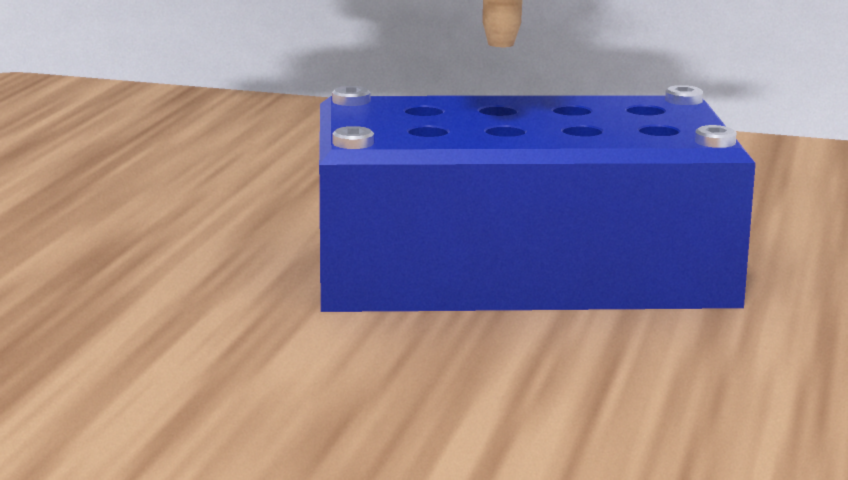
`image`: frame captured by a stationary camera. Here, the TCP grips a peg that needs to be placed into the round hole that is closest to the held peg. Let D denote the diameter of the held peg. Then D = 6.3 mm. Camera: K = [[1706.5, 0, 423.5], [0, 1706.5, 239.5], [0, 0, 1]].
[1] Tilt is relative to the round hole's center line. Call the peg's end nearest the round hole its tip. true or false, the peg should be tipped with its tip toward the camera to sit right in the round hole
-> false
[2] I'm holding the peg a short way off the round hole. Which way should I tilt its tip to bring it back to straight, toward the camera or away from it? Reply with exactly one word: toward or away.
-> away
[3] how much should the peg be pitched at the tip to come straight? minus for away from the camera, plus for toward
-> -3°
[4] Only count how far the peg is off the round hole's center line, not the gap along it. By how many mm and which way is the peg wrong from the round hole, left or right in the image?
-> 1 mm left
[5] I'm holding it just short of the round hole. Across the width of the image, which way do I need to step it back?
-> To the right.
